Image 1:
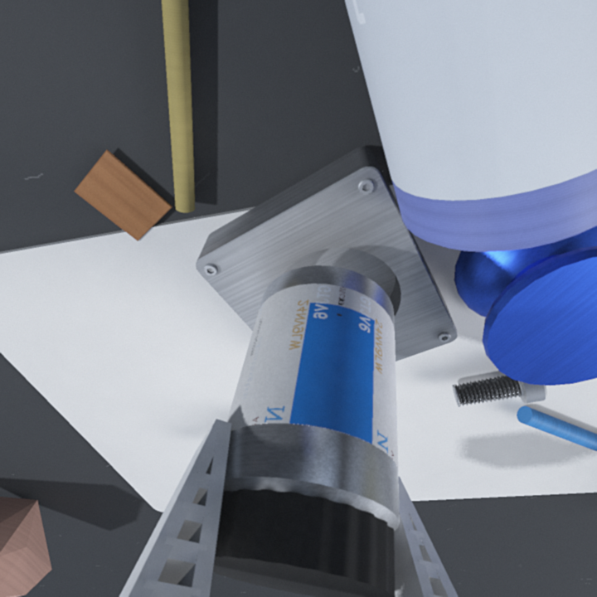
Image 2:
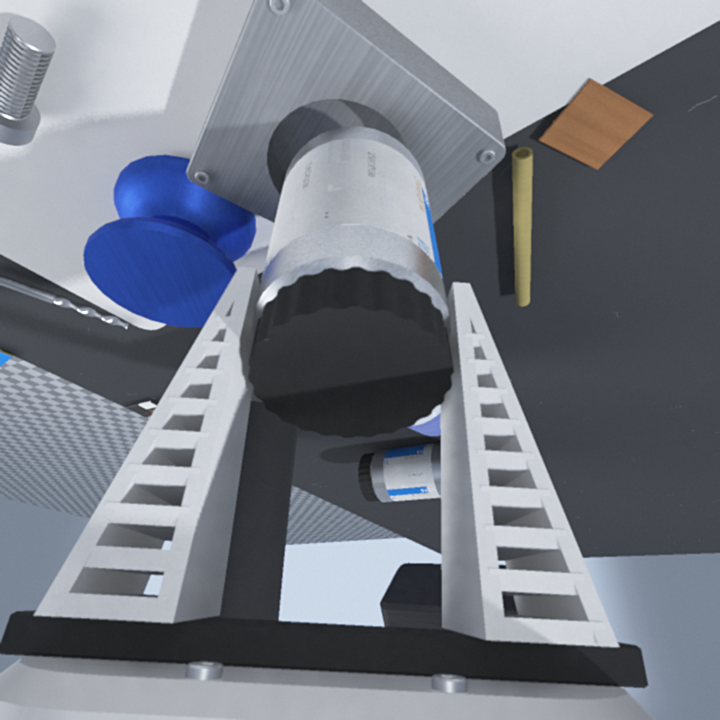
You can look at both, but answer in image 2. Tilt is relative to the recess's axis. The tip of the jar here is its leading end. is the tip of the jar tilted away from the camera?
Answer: yes

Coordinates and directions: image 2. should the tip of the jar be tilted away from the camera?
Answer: no

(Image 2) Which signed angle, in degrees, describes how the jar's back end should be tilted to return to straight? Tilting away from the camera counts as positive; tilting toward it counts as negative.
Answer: +11°

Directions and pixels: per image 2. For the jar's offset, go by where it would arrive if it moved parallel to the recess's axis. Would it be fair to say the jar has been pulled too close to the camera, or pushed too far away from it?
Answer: pushed

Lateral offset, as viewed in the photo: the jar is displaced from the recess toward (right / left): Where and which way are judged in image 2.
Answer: Right
